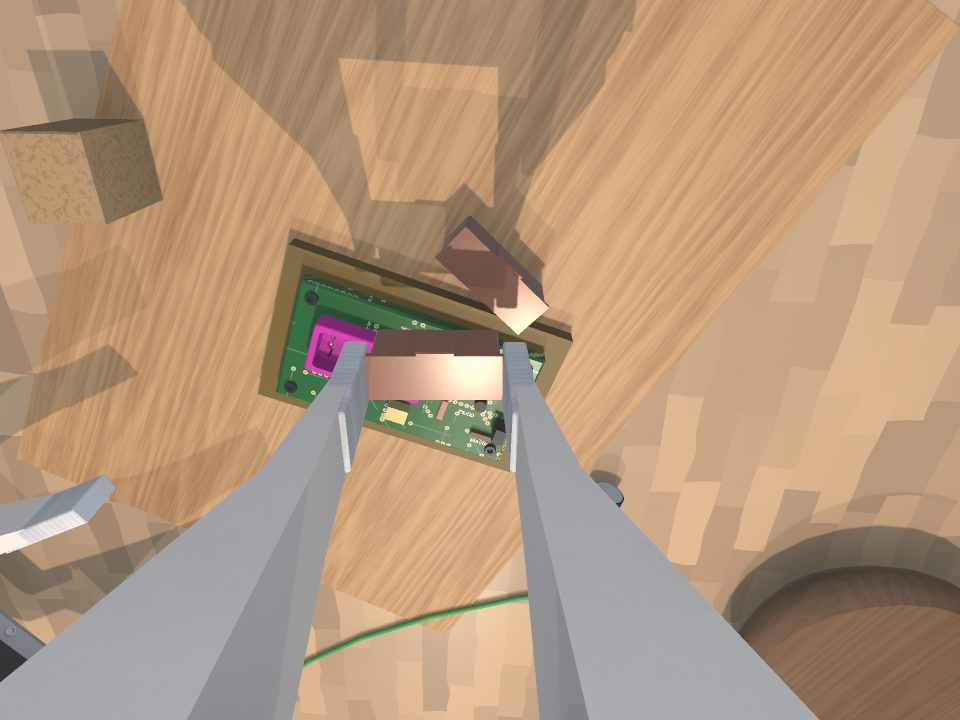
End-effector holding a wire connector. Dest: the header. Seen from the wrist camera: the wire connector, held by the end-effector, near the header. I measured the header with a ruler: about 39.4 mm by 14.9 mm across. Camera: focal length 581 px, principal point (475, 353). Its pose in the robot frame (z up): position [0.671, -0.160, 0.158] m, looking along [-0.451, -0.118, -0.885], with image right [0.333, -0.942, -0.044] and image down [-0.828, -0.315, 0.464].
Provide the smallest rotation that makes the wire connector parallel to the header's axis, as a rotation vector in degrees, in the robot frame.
[-3, -1, 0]

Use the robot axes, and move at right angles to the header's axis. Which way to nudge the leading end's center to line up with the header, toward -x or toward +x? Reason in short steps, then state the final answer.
Move to the right ≈ -20.8 mm, along [0.00, -1.00, 0.00]
Move away from the viewer ≈ 23.9 mm, along [-1.00, 0.00, 0.00]
x: -20.8 × 0.0 + 23.9 × -1.0 = -23.9 mm
=> -x

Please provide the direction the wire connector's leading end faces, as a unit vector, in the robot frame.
[-0.02, 0.06, -1.00]

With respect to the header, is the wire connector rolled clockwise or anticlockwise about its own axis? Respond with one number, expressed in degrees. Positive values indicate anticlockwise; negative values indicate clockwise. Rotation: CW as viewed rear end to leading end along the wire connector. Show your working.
Across its leading end, its midline runs from (377, 349) to (497, 349)
Matched to the header, that would run from (379, 331) to (493, 366)
So it's rolled about 19° anticlockwise
=> +19

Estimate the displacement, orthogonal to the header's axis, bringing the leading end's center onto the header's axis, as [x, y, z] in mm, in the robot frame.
[-23.8, 20.8, 0.0]

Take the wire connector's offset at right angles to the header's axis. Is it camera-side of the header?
Yes.

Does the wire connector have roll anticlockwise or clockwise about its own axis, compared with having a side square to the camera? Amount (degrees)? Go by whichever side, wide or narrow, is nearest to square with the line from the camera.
5° anticlockwise

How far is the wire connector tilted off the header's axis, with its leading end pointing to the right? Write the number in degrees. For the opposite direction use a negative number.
-3

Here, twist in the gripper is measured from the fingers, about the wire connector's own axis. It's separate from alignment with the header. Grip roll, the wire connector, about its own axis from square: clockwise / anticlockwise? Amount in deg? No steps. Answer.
0°

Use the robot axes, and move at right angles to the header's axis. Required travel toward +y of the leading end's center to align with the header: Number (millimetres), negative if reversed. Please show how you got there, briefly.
Move to the right ≈ -20.8 mm, along [0.00, -1.00, 0.00]
Move away from the viewer ≈ 23.9 mm, along [-1.00, 0.00, 0.00]
y: -20.8 × -1.0 + 23.9 × 0.0 = 20.8 mm
=> +20.8
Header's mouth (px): (368, 365)
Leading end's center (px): (437, 349)
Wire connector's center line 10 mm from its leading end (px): (436, 364)
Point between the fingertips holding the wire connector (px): (436, 368)
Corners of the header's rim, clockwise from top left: (319, 331), (425, 366), (413, 398), (311, 365)
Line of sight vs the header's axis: 32°
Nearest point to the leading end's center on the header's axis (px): (358, 388)
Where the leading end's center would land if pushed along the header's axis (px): (442, 328)
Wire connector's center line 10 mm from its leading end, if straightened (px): (434, 364)
